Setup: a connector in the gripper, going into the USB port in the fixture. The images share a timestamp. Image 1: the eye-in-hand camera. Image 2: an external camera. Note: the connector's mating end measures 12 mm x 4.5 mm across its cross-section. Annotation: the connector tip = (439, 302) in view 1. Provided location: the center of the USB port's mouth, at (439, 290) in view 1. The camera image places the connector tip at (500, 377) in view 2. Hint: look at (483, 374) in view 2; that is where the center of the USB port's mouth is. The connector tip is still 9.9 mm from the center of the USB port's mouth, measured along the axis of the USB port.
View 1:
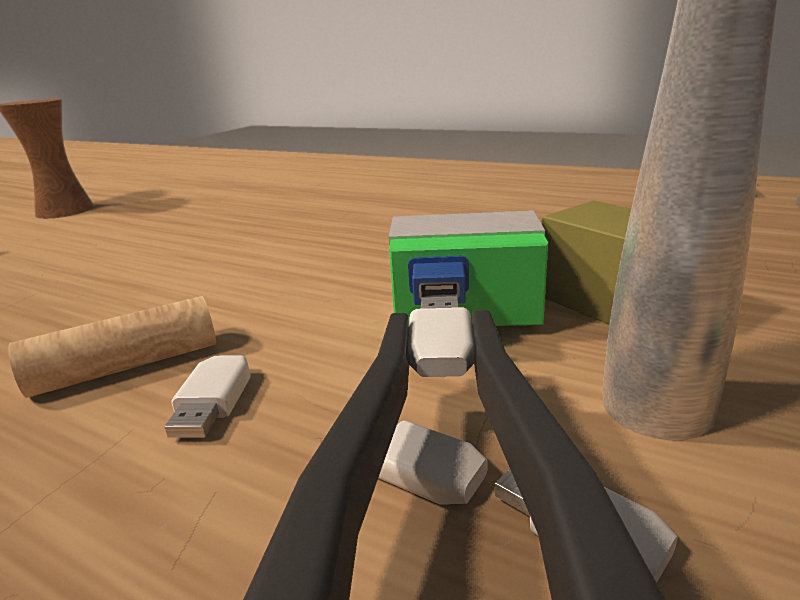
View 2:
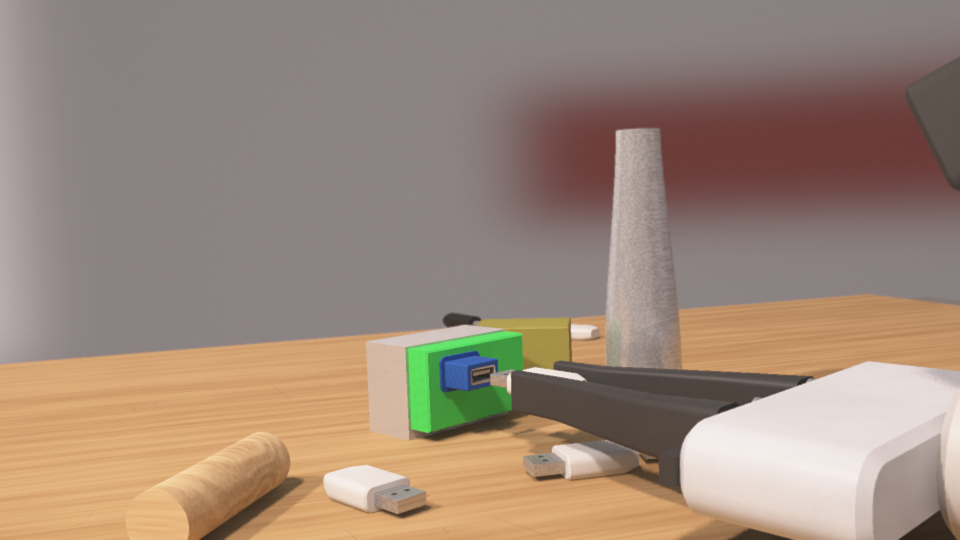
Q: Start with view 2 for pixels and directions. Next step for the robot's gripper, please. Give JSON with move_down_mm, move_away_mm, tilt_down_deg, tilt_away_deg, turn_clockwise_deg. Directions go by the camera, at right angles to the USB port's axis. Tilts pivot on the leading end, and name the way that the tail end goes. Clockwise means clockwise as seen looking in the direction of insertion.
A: {"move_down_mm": 0.1, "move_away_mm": 0.0, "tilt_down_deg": 0, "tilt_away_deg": 0, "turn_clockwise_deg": 0}
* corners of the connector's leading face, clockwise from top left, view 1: (421, 297), (457, 296), (457, 308), (421, 309)
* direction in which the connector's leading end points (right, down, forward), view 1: [0.05, -0.44, 0.90]
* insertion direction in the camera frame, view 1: [0.05, -0.43, 0.90]
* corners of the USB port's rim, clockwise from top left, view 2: (471, 371), (493, 366), (494, 378), (472, 383)
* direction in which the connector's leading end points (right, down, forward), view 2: [-0.70, -0.04, 0.71]
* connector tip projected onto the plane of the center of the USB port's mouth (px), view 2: (483, 374)
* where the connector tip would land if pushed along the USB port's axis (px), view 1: (439, 290)
